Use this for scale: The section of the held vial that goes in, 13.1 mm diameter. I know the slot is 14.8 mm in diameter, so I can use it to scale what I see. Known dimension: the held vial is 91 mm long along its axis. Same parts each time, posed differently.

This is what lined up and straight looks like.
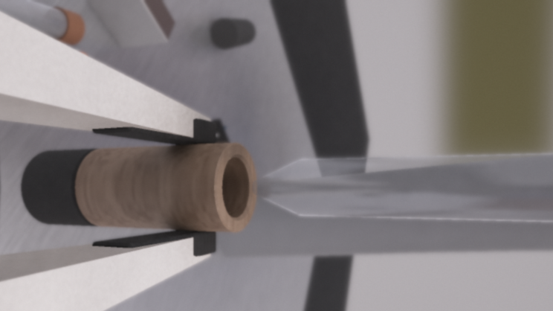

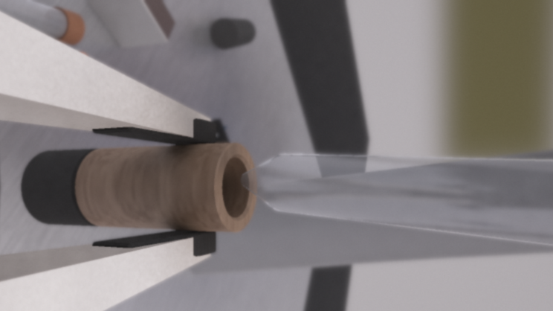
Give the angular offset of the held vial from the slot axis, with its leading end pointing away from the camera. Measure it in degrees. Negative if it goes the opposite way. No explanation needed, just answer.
+17
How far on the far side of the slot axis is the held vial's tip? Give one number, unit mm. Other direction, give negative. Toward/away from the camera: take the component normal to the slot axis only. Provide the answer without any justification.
-0.3
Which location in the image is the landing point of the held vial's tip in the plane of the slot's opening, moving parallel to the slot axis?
(237, 179)

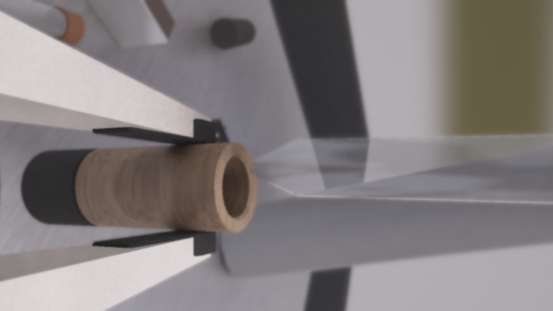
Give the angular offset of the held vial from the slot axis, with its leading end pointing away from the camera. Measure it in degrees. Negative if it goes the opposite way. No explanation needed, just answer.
0
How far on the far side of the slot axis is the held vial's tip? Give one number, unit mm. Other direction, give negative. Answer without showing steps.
-0.3
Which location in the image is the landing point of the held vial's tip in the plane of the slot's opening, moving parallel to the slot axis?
(237, 168)

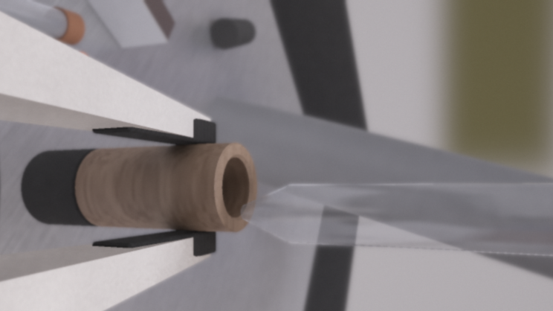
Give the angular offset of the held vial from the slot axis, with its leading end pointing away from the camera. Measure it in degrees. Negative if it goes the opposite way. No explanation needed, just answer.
0
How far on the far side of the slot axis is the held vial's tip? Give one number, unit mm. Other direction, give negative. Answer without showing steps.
-4.4
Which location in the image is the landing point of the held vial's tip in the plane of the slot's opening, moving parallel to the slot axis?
(229, 212)

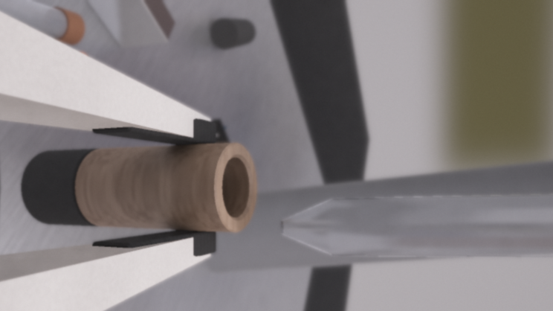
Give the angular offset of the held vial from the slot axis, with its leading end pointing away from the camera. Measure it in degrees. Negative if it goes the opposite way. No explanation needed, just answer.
-10
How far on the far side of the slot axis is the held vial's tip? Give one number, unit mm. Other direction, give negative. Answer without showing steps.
-0.3
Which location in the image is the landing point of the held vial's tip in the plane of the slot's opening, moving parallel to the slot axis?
(237, 225)

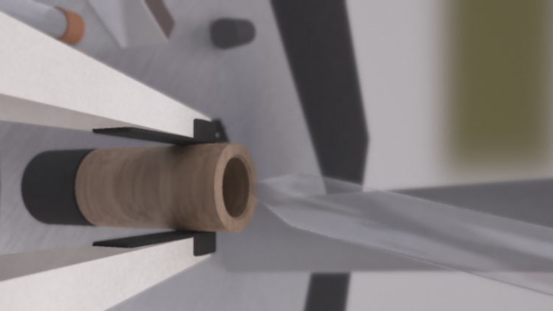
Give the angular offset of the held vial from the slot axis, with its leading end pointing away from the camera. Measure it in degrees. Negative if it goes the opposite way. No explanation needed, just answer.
-2
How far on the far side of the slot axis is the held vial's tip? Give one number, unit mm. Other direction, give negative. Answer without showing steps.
+3.5
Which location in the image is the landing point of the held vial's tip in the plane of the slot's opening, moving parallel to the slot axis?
(245, 188)

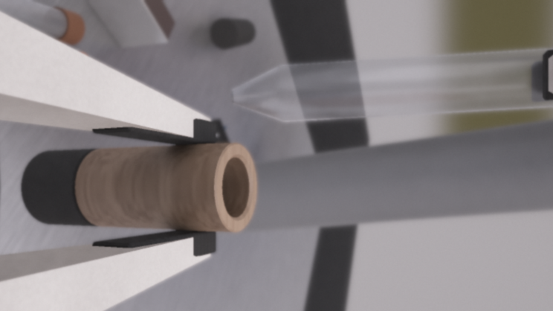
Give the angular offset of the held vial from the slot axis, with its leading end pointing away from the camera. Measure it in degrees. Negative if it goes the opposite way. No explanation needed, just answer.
-20
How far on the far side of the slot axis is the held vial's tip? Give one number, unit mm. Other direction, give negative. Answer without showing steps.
-2.1
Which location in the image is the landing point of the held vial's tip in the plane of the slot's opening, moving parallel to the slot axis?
(229, 97)

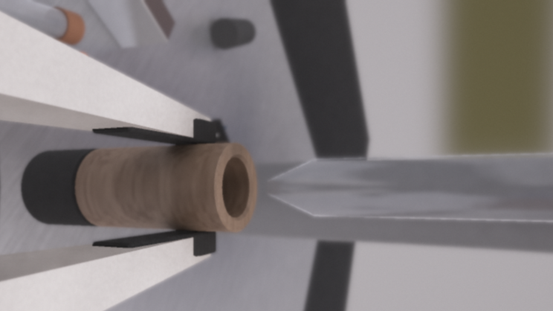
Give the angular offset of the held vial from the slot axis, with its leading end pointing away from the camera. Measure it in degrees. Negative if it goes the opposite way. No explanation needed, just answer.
0
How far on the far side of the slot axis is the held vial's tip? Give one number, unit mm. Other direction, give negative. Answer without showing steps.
0.0
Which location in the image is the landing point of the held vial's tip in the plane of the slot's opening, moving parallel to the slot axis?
(238, 187)
